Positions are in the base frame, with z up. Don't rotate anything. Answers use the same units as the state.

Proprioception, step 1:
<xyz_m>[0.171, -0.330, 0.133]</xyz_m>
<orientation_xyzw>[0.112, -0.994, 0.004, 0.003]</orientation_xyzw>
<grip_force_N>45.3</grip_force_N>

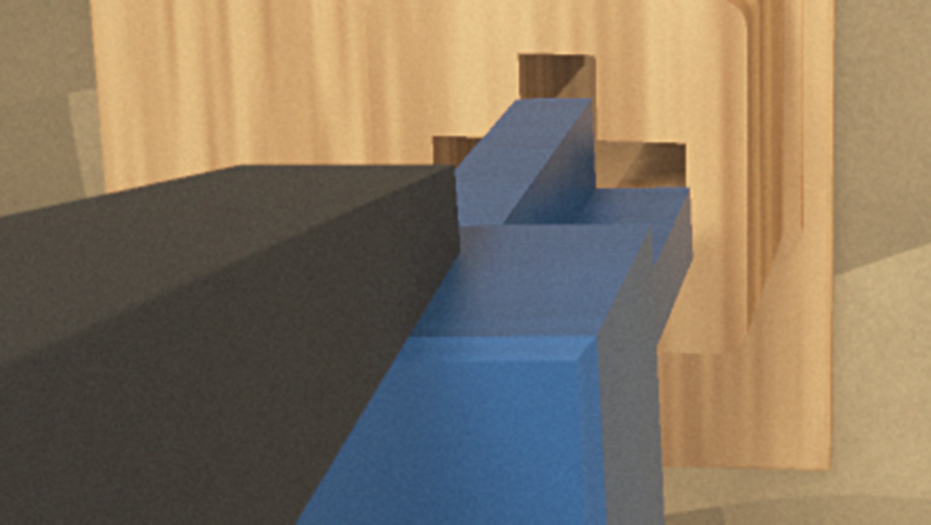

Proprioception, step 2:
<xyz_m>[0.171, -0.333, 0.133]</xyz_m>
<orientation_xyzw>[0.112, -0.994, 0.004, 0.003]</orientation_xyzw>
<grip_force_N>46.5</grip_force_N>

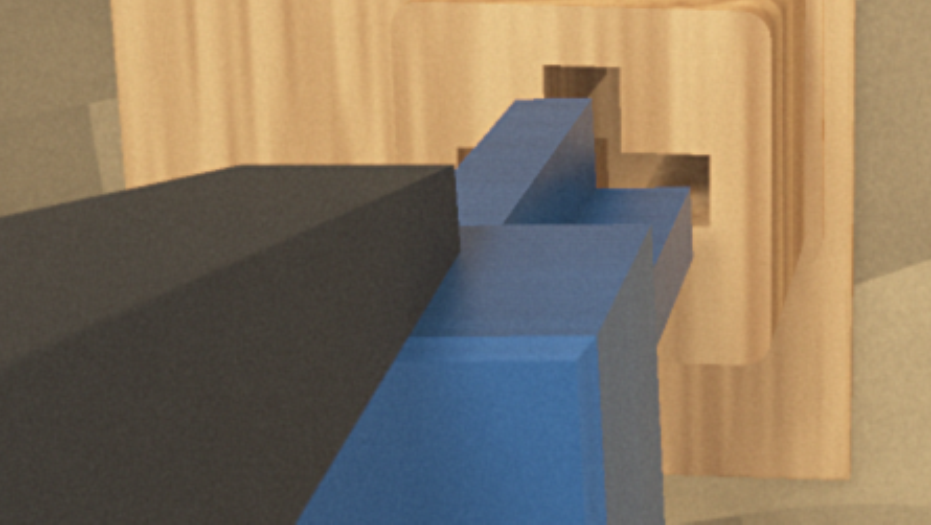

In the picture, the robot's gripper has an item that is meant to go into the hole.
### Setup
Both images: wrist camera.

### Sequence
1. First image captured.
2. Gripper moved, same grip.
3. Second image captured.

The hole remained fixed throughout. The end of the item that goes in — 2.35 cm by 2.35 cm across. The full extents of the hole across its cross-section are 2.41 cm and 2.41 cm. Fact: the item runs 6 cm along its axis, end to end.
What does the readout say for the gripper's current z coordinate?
0.133 m
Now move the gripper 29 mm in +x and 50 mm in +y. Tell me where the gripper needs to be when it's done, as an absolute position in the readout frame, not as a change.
[0.200, -0.283, 0.133]
